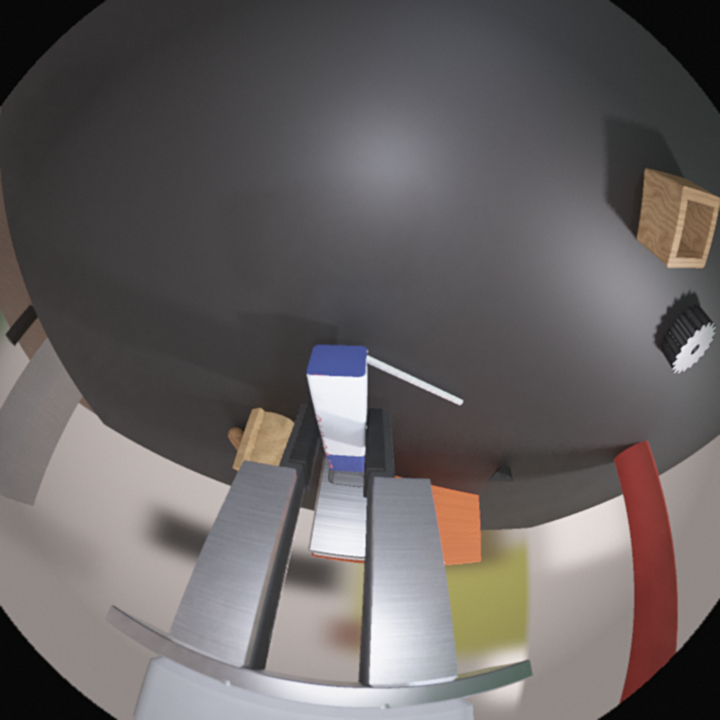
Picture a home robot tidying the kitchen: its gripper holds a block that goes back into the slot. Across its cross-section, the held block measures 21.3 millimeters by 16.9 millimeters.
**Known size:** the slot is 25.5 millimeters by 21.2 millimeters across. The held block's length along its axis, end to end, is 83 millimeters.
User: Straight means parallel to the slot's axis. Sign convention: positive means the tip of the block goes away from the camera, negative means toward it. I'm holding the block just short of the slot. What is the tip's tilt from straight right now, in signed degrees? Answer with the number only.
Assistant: -5
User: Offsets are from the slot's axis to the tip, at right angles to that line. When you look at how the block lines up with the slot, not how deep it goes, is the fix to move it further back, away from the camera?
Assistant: Yes
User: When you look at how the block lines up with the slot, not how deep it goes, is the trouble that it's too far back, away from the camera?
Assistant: No
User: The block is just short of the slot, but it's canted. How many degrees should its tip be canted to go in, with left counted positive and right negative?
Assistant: +3°
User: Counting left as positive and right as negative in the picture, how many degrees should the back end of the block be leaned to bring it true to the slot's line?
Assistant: -3°
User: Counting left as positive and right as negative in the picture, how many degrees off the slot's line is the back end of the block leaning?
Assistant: 3°
